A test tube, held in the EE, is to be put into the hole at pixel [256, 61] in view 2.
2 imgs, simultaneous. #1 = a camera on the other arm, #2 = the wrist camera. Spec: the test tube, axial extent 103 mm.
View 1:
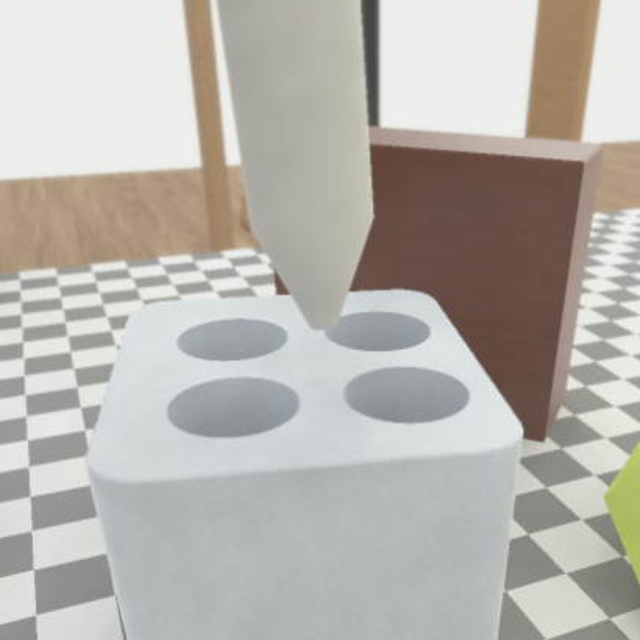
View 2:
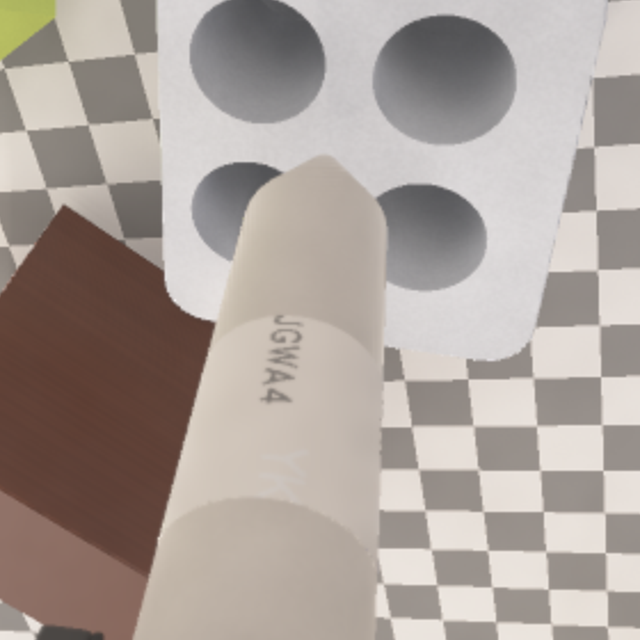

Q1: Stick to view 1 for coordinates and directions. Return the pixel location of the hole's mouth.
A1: (406, 393)
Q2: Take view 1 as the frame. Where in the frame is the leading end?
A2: (323, 324)
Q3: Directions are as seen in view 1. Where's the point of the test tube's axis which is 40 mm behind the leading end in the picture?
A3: (296, 74)
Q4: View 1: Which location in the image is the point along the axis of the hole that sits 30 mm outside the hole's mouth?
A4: (411, 216)
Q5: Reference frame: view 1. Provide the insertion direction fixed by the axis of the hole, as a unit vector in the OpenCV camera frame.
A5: [-0.01, 0.85, 0.53]
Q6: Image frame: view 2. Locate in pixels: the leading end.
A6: (324, 168)
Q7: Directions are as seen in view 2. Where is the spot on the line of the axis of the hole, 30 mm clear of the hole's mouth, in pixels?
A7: (212, 152)
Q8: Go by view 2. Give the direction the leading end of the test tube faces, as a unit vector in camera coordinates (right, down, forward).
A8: [0.11, -0.52, 0.85]
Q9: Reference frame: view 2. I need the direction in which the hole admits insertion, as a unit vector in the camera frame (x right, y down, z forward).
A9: [0.18, -0.53, 0.83]
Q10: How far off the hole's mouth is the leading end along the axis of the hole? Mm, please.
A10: 8.3 mm
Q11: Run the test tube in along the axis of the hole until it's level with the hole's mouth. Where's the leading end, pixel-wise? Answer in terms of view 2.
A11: (331, 143)
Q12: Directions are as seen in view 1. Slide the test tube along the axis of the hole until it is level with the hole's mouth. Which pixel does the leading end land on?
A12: (324, 366)
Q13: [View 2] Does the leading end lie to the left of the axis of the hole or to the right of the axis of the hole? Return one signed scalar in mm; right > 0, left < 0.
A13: +15.8
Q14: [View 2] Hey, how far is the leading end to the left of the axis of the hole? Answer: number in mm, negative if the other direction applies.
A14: -15.8
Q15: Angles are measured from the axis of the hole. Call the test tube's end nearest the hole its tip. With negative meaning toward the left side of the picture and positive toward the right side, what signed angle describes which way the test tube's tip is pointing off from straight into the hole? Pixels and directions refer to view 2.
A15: -4°
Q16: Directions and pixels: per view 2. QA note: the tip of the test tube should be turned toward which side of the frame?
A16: Right
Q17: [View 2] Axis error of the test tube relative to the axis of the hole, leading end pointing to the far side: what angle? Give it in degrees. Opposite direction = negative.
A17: +2
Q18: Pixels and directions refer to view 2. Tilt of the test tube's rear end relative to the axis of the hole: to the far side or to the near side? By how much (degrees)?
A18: Near side, 2°
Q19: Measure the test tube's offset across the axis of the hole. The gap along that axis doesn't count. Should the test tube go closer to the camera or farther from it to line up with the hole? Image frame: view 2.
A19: Closer
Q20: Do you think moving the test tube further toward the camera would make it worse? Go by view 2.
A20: No
